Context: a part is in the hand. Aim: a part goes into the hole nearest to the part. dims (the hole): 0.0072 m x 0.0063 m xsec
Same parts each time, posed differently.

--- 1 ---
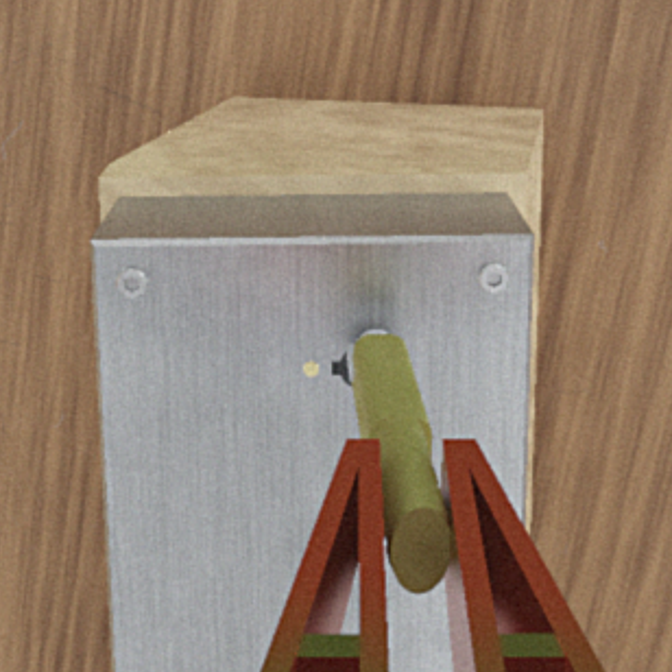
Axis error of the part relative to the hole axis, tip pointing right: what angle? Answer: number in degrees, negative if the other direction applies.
-2
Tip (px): x=375, y=349
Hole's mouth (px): x=362, y=367

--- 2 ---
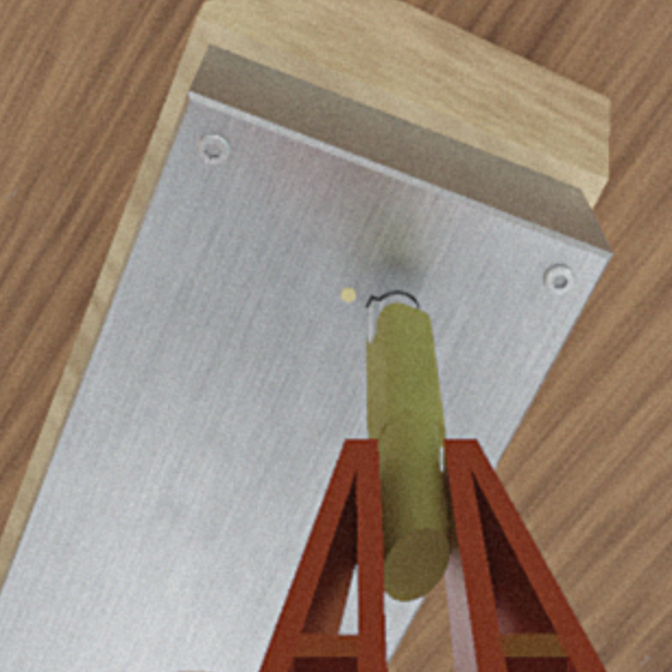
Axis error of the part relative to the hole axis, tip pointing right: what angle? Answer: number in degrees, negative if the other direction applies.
0
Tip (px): x=397, y=313
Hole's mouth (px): x=396, y=311

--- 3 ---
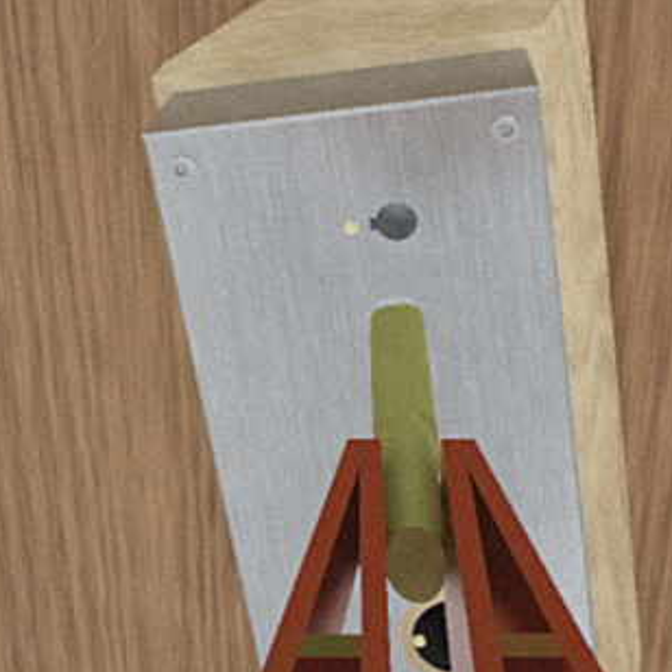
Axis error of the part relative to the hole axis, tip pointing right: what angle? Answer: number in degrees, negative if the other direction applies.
-3
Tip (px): x=397, y=313
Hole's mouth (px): x=396, y=221

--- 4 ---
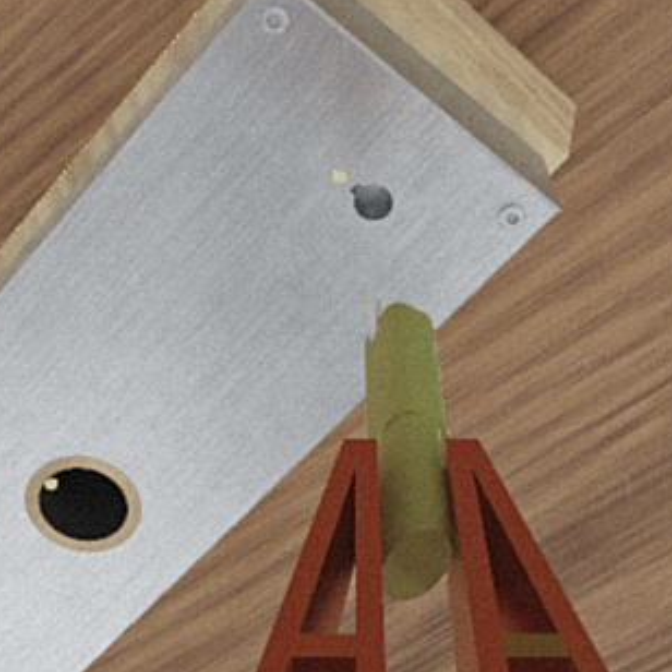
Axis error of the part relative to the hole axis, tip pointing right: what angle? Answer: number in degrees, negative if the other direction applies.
-2
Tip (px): x=397, y=313
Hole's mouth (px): x=373, y=202

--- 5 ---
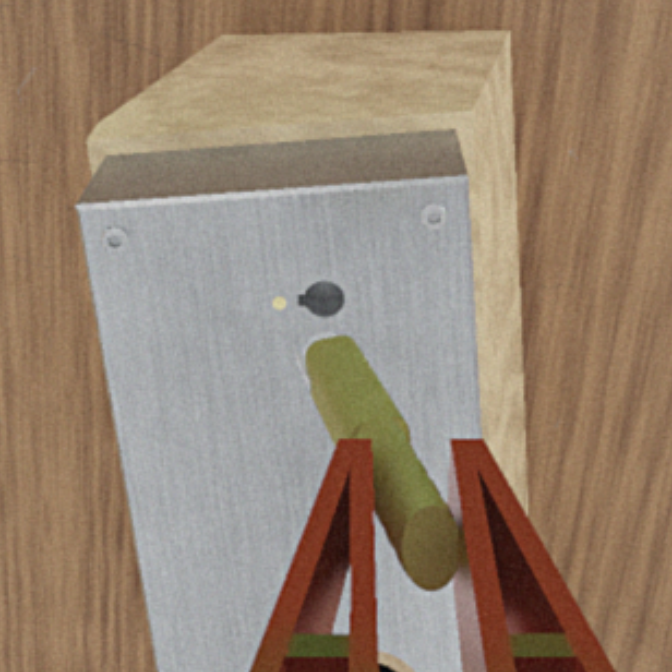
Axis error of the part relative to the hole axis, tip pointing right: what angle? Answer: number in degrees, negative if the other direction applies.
-14
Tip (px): x=324, y=352
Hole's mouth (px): x=324, y=299

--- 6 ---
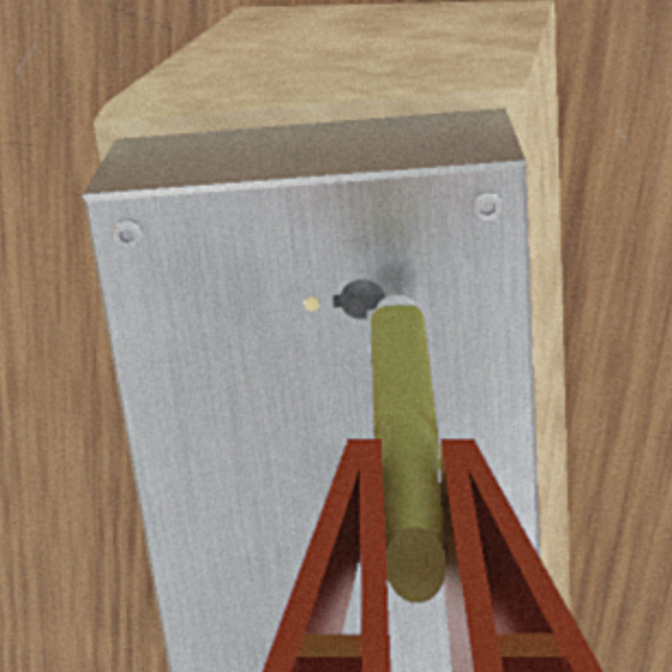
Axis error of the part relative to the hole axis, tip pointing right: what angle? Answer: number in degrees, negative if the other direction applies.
0
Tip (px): x=397, y=313
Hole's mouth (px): x=362, y=299

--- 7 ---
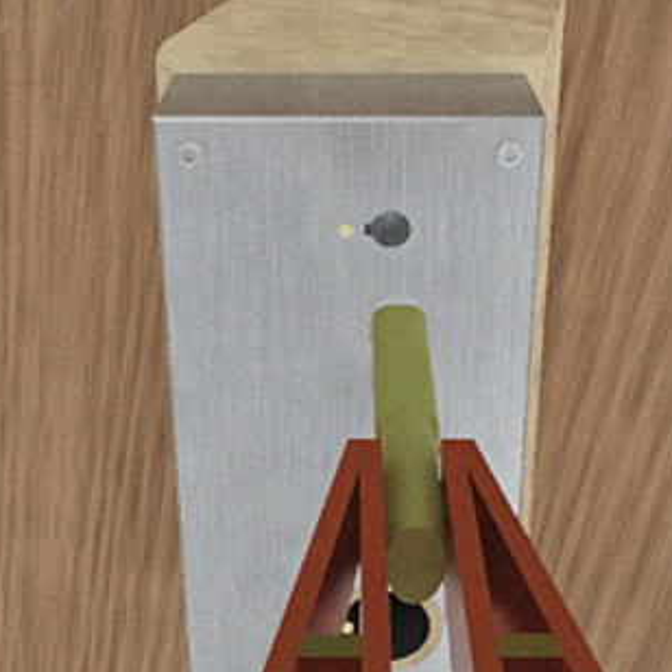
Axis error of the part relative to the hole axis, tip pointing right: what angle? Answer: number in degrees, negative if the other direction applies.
0
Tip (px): x=397, y=313
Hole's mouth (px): x=390, y=229

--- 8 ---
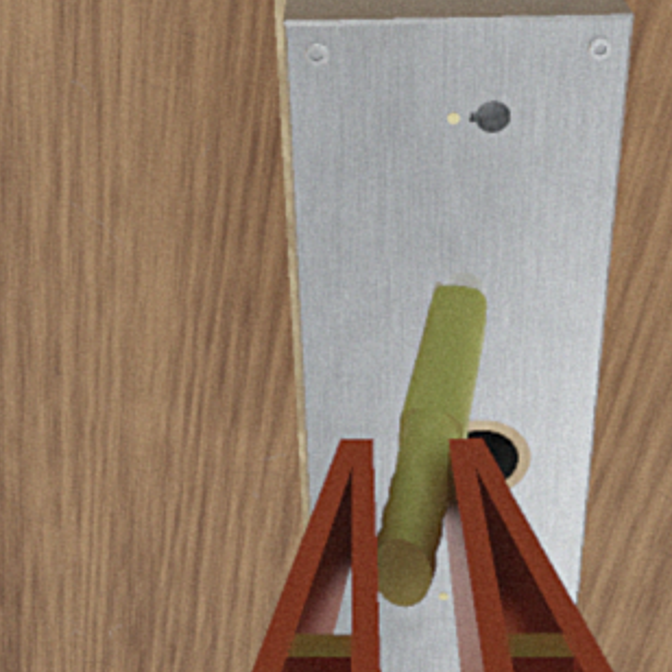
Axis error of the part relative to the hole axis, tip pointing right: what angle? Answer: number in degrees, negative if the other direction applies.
13
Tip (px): x=464, y=289
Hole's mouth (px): x=493, y=116
